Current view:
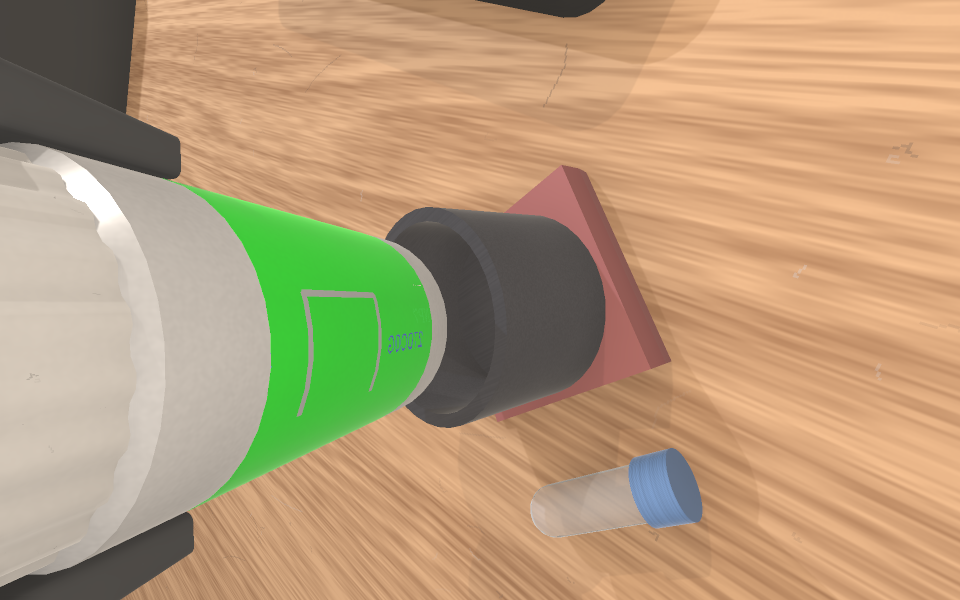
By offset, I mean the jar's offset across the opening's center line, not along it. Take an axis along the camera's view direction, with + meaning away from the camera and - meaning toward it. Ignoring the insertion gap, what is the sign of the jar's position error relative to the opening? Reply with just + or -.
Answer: +
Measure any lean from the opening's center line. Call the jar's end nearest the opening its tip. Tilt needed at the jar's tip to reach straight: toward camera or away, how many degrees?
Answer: Toward, 30°
